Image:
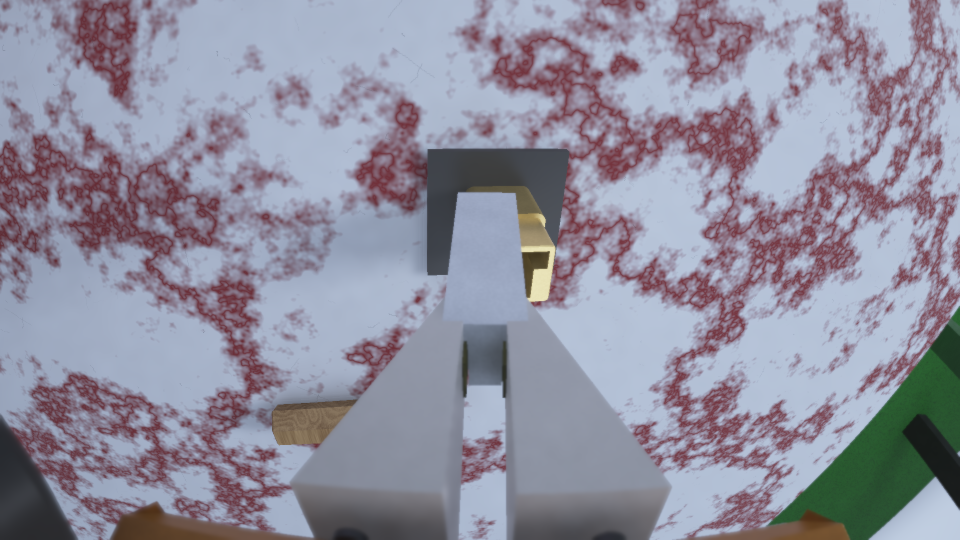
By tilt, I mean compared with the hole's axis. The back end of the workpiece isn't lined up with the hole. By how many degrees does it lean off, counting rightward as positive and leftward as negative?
-9.1°

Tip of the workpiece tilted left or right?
Right

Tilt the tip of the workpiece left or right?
Left

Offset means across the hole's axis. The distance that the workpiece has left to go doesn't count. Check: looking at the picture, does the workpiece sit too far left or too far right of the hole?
Too far left

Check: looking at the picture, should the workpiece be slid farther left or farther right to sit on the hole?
Farther right

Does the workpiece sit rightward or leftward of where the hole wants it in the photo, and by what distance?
Leftward, 3.8 mm

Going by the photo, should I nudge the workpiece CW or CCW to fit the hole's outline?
Nudge it 3.1° CW.

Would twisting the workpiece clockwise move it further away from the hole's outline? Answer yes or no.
No

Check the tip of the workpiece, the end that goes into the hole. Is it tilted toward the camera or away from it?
Away from it

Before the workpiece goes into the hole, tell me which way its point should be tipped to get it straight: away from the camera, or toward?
Toward

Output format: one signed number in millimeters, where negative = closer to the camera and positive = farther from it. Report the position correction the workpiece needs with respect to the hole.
33.5
